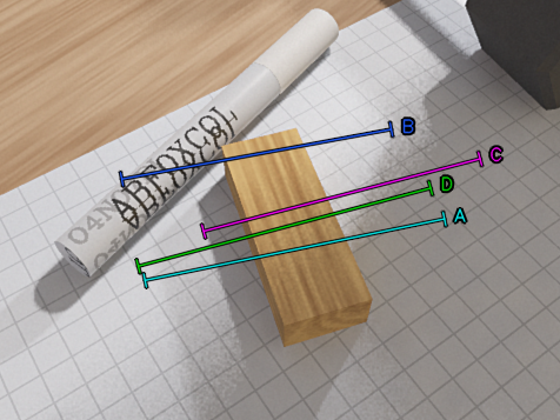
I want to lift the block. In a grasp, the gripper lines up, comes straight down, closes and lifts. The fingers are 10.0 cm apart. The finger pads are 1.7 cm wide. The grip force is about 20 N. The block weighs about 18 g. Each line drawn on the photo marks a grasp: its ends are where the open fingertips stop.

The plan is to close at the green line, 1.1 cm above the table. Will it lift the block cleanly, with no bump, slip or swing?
Yes
